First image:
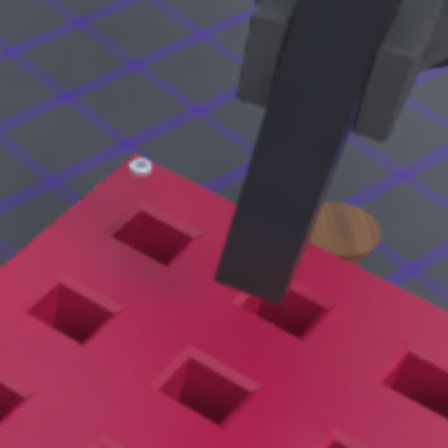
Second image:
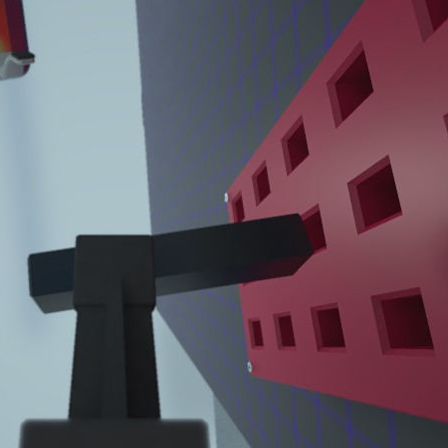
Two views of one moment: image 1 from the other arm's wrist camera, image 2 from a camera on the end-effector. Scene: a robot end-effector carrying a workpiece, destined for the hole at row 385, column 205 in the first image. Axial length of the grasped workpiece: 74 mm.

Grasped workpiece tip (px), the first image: (253, 280)
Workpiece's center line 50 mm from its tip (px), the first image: (324, 73)
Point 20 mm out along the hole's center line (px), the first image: (222, 325)
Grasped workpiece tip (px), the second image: (298, 244)
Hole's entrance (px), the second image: (372, 197)
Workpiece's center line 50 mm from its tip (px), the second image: (120, 272)
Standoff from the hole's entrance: 23.7 mm
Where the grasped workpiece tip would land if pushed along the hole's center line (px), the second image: (382, 239)
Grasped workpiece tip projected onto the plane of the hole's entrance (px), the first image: (232, 354)
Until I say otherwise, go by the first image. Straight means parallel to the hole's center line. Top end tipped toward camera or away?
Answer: away
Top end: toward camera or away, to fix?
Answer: toward
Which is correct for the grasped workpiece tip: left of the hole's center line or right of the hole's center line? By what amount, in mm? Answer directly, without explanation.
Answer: Right, 3.9 mm
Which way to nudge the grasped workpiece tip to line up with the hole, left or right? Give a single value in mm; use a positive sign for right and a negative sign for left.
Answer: -3.9
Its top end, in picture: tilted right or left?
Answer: right
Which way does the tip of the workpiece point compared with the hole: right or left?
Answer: Left
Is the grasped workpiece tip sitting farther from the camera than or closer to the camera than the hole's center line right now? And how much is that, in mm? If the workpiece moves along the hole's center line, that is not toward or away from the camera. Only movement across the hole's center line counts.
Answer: Farther, 11.9 mm
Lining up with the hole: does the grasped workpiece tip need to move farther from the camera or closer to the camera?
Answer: Closer
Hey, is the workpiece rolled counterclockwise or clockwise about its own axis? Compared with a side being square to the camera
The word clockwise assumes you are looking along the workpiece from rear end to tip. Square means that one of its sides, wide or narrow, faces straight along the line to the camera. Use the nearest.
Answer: Clockwise
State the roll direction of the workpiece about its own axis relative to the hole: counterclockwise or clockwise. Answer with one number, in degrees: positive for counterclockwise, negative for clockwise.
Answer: +12
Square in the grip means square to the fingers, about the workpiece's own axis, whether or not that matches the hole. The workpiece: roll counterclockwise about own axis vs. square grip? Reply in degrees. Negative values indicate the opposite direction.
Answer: 0
